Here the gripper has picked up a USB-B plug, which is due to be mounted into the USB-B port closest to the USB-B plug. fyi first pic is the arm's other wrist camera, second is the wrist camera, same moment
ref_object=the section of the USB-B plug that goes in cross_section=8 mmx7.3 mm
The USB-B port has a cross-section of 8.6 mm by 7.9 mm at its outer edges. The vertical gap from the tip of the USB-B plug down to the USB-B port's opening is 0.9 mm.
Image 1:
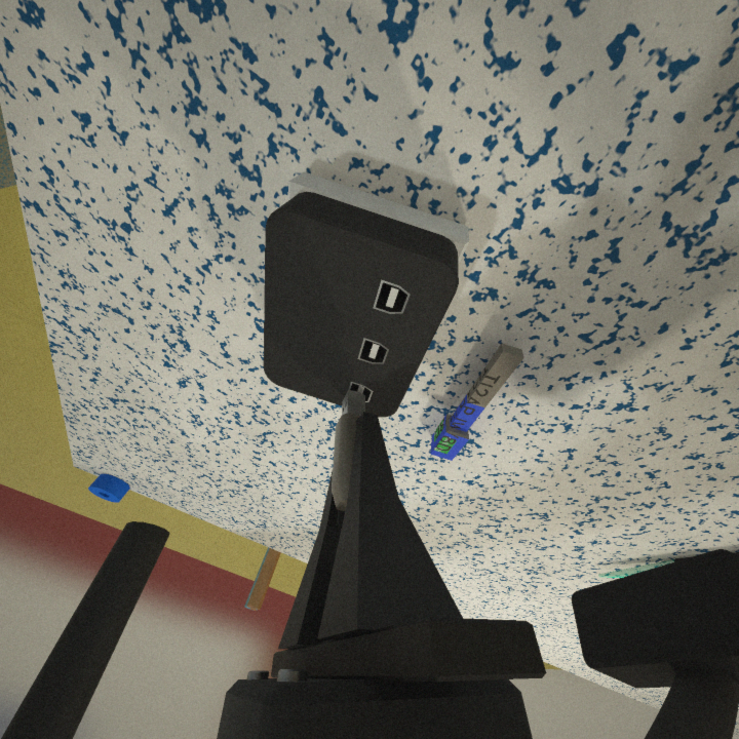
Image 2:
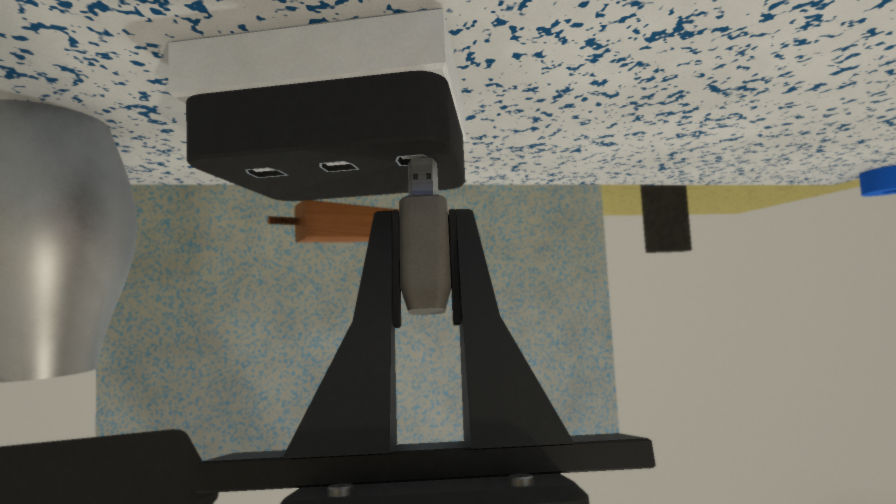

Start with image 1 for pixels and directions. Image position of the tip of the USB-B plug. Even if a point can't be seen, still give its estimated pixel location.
(354, 397)

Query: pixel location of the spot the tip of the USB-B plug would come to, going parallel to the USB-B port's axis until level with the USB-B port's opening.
(354, 395)

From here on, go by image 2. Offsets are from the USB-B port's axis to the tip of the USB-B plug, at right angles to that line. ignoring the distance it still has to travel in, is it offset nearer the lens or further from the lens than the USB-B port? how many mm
further from the lens, 1.1 mm

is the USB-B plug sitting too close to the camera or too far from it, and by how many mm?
too far from the camera, 1.1 mm

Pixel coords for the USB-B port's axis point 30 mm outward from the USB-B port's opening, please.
(418, 268)

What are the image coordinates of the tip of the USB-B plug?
(422, 164)

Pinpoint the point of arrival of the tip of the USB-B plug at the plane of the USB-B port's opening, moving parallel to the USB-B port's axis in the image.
(422, 161)

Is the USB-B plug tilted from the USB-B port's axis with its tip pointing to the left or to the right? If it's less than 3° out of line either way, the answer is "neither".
neither

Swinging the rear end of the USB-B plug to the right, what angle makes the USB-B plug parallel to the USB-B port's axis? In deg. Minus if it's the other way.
0.9

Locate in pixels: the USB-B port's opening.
(413, 160)

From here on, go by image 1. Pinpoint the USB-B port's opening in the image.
(359, 393)

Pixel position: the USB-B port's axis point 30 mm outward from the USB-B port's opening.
(339, 460)

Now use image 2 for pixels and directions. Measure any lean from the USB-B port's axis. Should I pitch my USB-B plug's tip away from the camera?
No.

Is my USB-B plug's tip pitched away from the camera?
Yes.

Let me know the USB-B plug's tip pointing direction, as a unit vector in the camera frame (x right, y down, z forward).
[-0.04, -0.95, 0.29]

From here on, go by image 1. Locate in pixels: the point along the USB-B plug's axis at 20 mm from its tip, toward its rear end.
(353, 442)

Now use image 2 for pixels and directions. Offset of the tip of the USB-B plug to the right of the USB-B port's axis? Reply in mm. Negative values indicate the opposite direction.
2.5

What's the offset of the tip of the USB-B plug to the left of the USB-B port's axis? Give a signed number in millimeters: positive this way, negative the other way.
-2.5
